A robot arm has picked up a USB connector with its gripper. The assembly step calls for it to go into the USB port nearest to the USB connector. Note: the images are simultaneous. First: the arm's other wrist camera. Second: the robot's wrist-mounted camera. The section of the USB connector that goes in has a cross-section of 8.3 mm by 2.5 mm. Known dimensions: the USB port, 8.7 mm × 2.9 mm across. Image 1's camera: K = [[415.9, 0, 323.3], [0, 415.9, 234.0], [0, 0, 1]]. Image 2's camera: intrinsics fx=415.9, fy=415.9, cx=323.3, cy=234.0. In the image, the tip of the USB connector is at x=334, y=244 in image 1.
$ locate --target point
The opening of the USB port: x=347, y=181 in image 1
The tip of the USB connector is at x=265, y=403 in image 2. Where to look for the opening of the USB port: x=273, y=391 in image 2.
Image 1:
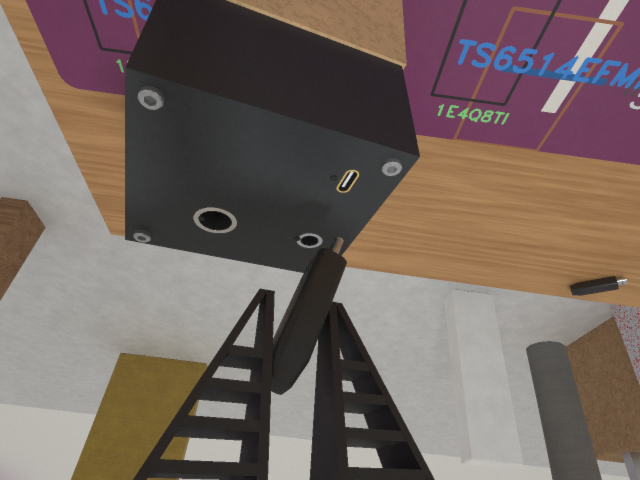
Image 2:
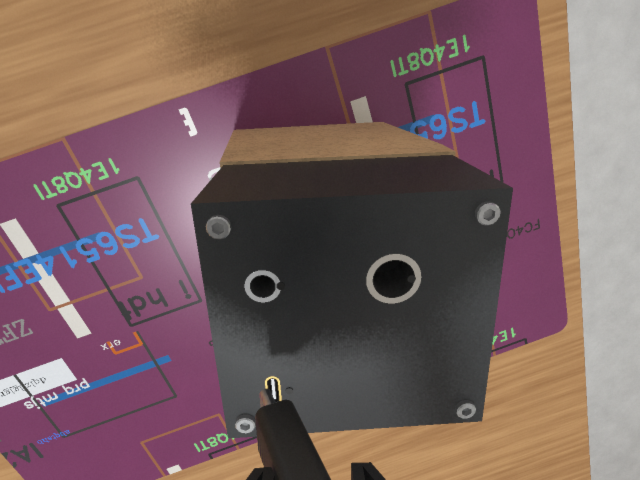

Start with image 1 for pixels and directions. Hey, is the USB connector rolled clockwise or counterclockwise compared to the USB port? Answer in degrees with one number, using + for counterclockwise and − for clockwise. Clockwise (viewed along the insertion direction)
-1
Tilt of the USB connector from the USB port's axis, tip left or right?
Right
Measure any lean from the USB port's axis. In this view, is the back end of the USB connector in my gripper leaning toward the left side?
Yes
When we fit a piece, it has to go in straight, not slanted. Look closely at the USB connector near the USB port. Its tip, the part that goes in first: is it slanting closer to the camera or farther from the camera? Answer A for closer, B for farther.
B
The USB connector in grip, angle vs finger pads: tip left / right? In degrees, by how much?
21° right
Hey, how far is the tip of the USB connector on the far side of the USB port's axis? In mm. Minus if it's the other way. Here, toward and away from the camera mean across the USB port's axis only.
+9
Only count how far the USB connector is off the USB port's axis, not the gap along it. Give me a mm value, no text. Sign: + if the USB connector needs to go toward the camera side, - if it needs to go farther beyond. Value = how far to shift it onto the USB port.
9
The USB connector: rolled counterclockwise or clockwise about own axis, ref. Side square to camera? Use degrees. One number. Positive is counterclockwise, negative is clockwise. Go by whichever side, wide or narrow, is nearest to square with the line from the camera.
-10
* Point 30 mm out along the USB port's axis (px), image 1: x=352, y=275
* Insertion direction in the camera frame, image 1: [-0.01, -0.82, 0.58]
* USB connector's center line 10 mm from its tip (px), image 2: x=279, y=436
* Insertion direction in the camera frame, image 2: [-0.05, -0.36, 0.93]
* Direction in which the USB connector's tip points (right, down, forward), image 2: [-0.40, -0.32, 0.86]
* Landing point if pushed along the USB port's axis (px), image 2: x=270, y=360
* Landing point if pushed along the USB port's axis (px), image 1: x=333, y=203
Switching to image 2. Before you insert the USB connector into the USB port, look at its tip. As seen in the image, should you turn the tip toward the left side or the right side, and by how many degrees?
The right side, 20 degrees
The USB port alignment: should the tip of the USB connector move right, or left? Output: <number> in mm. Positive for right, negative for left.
+2
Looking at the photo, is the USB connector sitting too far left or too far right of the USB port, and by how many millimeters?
Too far left, 2 mm
